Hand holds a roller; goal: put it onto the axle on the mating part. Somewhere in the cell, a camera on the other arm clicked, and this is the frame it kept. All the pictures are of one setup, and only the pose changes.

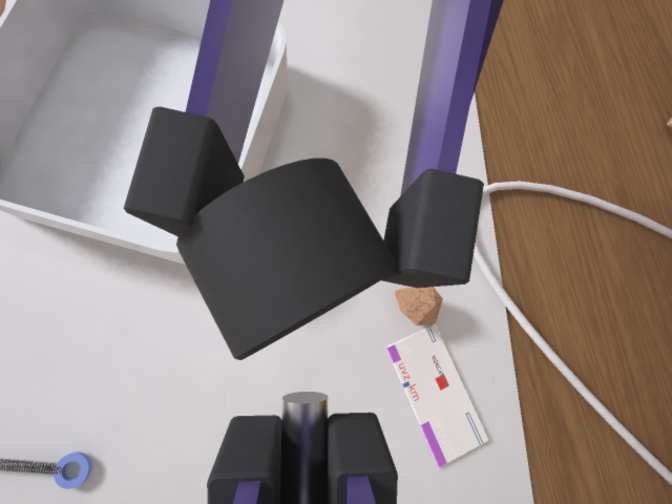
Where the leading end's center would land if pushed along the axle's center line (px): [320, 407]

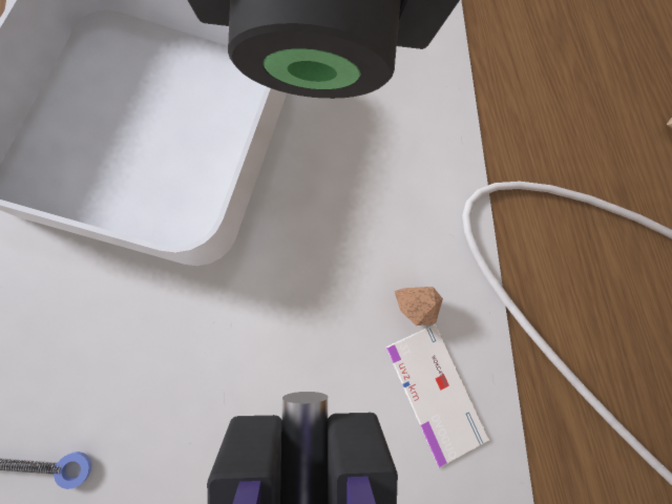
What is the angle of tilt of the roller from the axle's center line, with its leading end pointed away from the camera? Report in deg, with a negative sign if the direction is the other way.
14
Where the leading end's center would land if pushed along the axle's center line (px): [309, 405]

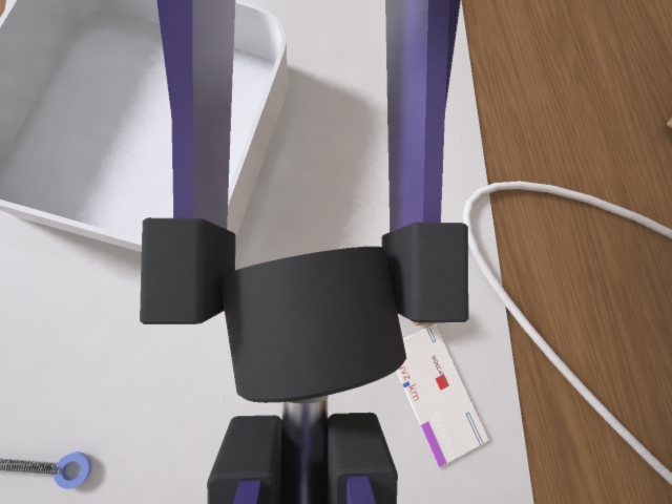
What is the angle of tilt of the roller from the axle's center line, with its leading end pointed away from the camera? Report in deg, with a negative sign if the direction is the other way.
1
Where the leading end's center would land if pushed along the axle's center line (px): [323, 397]

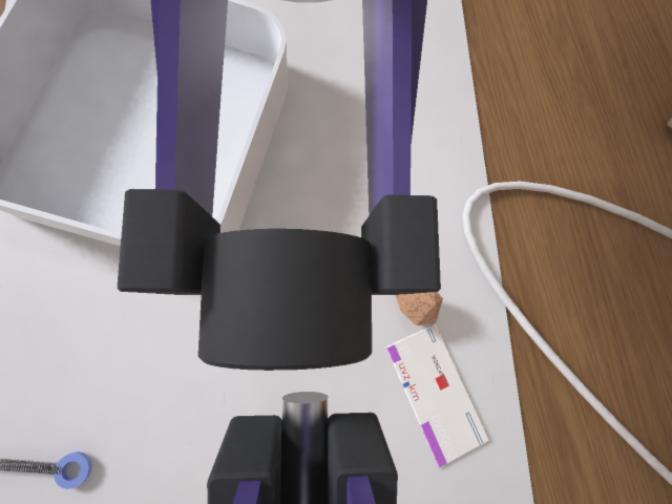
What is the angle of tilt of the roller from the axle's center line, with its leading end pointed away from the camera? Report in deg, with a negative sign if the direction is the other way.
0
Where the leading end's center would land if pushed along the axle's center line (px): [287, 398]

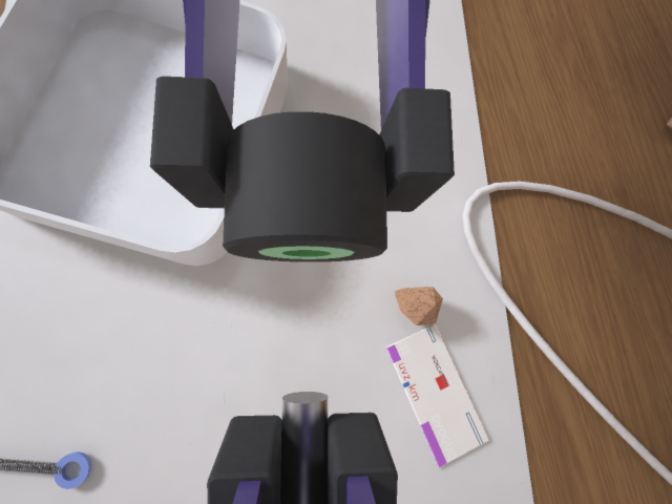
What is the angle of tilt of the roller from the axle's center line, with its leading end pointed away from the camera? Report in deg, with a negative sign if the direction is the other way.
0
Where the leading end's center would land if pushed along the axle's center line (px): [305, 397]

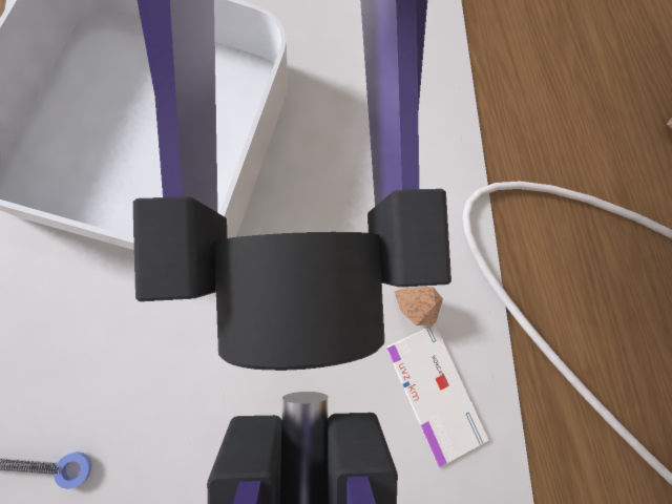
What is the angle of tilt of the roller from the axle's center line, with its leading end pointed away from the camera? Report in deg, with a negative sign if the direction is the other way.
6
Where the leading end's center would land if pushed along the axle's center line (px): [303, 394]

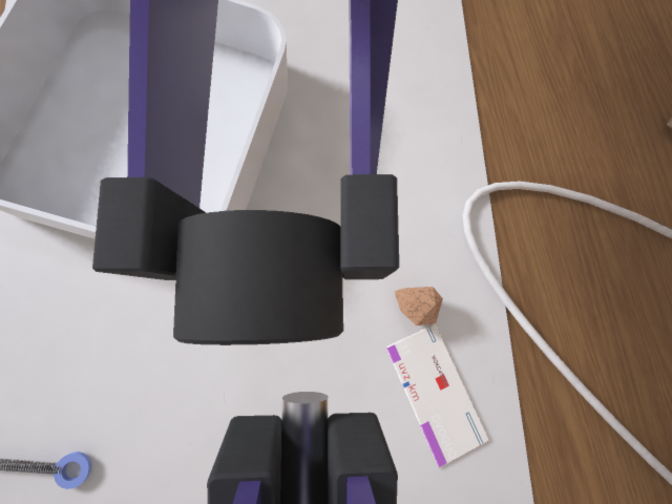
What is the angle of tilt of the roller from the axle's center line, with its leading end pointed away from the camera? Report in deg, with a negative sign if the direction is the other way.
-1
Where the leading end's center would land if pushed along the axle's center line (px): [260, 395]

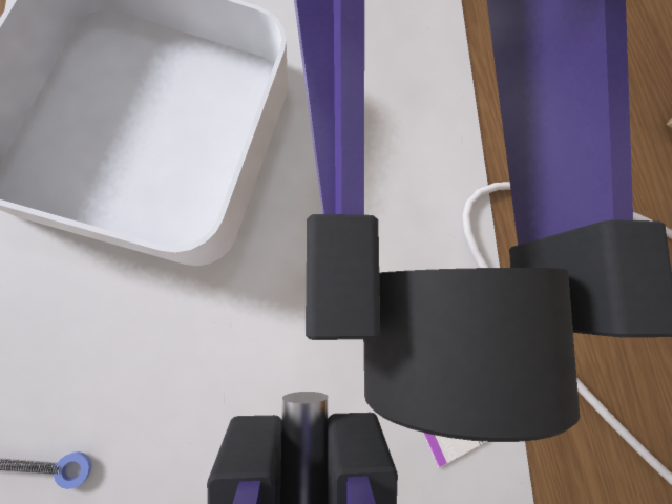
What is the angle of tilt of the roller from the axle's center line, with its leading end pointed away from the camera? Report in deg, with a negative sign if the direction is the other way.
2
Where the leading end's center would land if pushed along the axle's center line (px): [462, 411]
